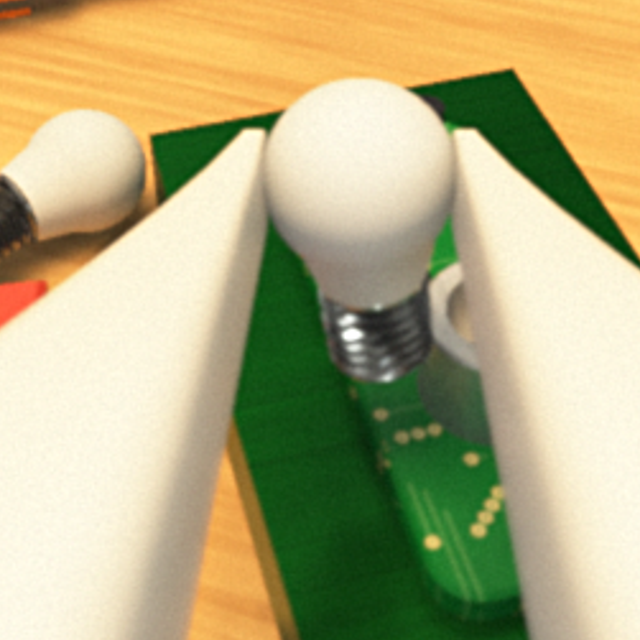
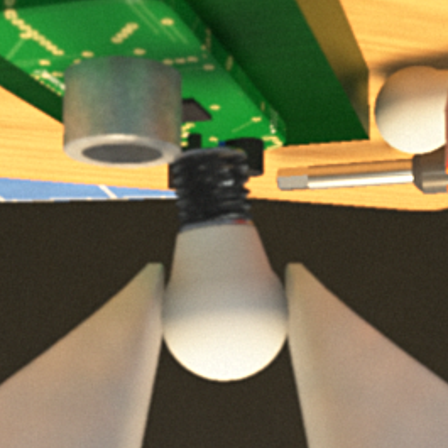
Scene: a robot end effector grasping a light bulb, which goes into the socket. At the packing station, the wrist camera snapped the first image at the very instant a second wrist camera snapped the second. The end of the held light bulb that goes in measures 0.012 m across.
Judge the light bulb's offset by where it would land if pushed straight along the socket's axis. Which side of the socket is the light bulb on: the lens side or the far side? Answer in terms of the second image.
the lens side
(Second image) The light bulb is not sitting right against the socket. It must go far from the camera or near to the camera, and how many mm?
Far from the camera, by 8.7 mm.
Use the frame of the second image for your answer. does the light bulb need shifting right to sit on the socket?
no
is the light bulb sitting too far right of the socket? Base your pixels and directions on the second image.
yes
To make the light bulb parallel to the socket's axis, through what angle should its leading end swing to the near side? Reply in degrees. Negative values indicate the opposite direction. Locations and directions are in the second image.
0
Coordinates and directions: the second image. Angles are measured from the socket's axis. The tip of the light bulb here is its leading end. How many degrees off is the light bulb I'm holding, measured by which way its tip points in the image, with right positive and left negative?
-6°
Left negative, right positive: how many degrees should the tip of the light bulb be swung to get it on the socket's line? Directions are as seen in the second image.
6°
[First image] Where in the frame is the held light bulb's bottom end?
[381, 344]
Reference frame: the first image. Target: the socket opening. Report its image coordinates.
[502, 309]
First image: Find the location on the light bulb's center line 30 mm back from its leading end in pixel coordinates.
[353, 134]
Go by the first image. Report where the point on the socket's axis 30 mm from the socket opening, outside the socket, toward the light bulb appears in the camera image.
[522, 104]
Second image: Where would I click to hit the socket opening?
[122, 154]
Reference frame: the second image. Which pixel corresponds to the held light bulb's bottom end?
[208, 156]
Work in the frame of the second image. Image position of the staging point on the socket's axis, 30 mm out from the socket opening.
[119, 338]
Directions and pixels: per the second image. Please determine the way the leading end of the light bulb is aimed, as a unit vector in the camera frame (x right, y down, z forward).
[-0.10, -0.99, 0.12]
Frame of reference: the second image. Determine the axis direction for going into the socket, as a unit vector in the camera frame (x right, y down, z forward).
[0.00, -0.99, 0.12]
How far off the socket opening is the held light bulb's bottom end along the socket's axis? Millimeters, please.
2.4 mm
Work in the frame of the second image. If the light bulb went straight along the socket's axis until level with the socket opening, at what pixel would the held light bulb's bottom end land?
[208, 141]
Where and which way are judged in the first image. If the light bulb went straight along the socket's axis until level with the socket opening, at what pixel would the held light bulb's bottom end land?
[381, 359]
